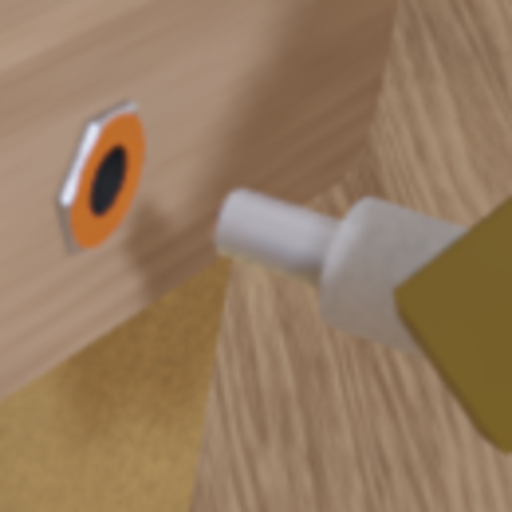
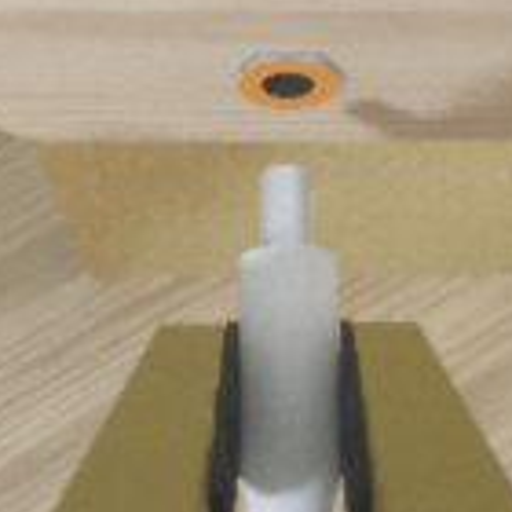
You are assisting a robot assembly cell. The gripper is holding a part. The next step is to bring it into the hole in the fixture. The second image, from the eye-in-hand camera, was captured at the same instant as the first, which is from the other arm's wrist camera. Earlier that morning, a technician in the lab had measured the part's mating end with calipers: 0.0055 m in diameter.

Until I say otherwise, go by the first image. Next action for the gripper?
It's lined up and straight, so push it straight in.
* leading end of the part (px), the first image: [222, 218]
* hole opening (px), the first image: [108, 180]
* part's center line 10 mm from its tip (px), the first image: [337, 257]
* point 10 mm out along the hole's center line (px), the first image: [217, 218]
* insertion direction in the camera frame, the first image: [-0.82, -0.33, 0.47]
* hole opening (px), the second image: [288, 85]
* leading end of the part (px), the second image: [286, 169]
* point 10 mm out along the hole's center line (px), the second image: [288, 165]
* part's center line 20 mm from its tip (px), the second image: [288, 341]
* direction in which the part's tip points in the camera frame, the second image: [-0.02, -0.94, 0.33]
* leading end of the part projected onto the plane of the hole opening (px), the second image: [286, 84]
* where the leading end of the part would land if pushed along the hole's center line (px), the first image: [107, 178]
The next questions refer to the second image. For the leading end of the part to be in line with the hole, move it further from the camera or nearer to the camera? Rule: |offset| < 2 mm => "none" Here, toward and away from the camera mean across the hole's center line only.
none
